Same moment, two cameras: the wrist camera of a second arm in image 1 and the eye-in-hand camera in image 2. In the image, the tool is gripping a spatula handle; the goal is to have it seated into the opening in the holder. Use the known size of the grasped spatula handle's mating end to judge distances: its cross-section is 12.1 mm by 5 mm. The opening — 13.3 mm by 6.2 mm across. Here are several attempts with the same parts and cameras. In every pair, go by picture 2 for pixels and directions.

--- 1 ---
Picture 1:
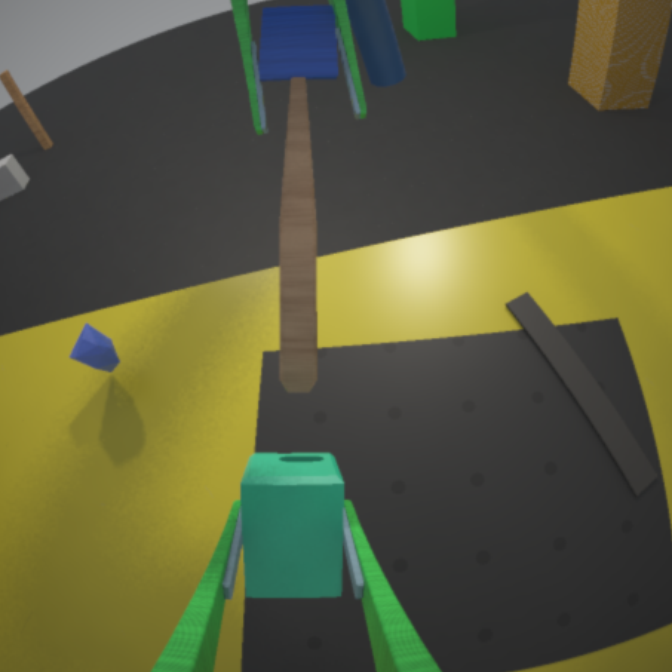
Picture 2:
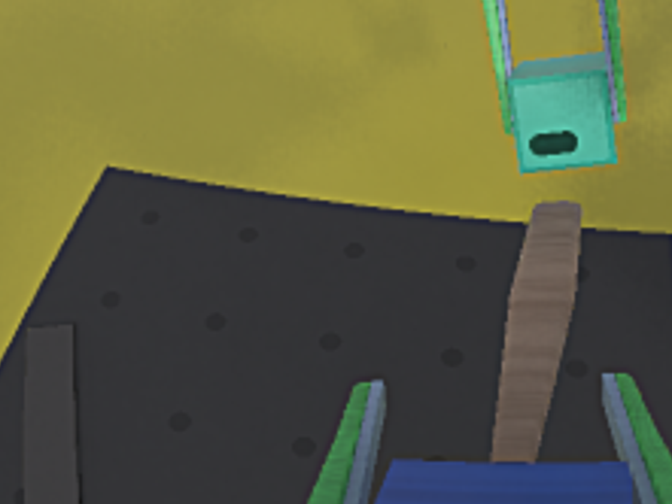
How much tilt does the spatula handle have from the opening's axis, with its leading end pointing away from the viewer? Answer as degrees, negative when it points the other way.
0

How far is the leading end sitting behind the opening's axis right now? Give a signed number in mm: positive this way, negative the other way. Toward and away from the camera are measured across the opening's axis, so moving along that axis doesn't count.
11.2
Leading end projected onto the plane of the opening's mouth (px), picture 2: (561, 185)

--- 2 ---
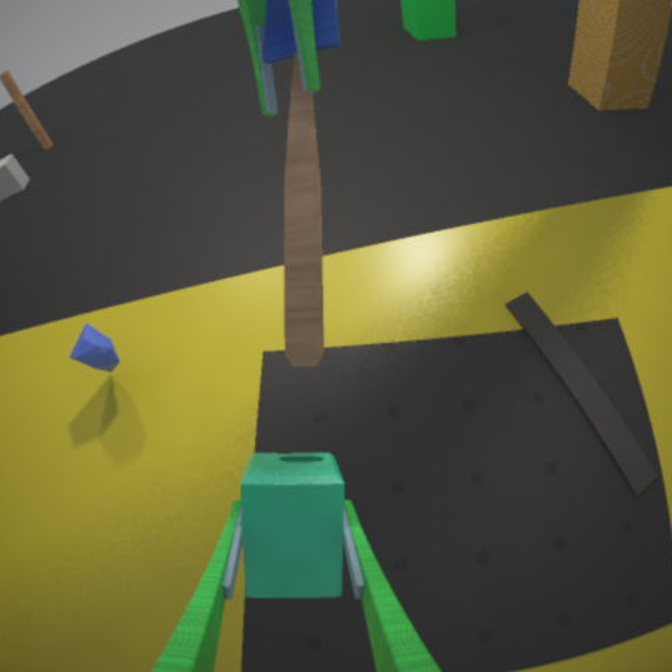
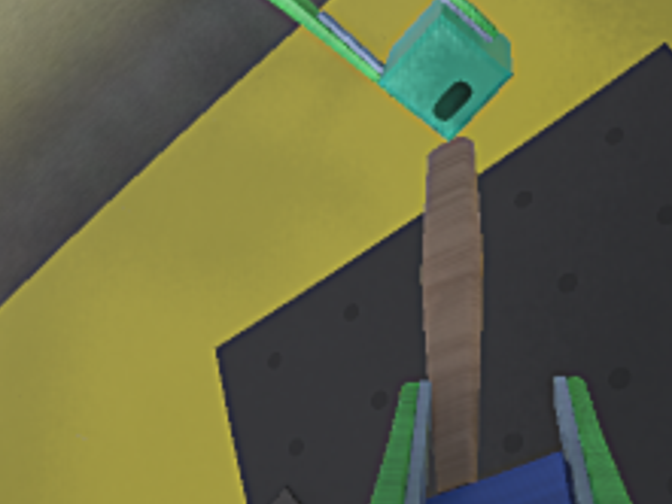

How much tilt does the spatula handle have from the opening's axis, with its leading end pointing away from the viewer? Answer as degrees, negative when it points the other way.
-1

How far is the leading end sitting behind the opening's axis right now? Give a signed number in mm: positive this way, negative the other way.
1.8
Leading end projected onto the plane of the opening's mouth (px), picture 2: (454, 107)
